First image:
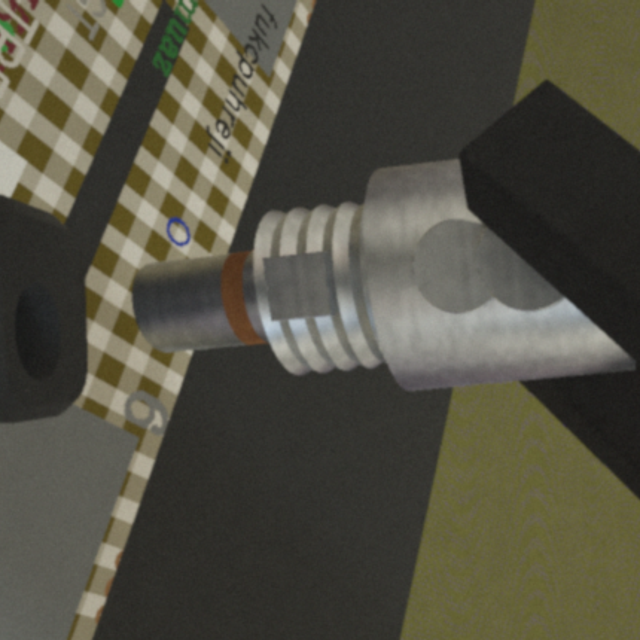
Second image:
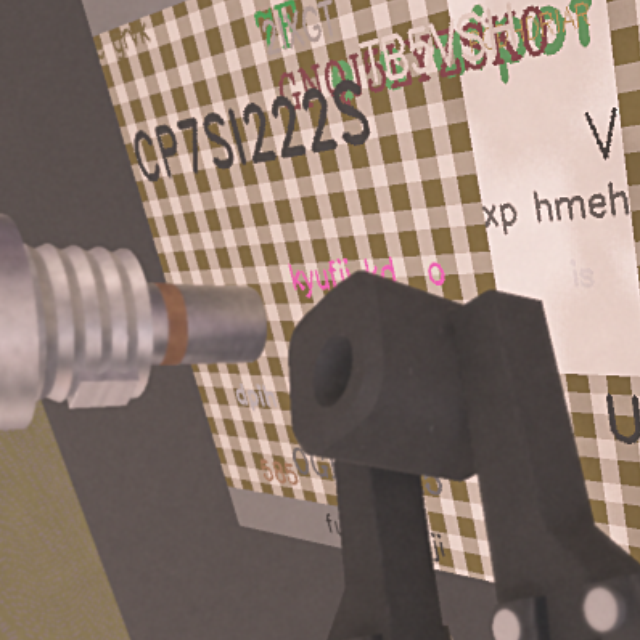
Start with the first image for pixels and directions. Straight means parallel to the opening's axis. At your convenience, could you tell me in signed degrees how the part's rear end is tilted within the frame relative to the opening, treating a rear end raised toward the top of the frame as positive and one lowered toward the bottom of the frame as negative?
+7°

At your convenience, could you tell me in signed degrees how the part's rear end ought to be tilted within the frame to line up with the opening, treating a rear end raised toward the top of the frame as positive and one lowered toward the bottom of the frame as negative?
-7°

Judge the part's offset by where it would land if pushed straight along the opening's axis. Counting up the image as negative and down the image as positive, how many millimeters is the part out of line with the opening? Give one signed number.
-2.7 mm

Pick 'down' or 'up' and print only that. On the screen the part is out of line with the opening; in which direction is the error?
up

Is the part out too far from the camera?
Yes

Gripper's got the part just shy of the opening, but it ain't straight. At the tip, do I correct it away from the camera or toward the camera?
Toward
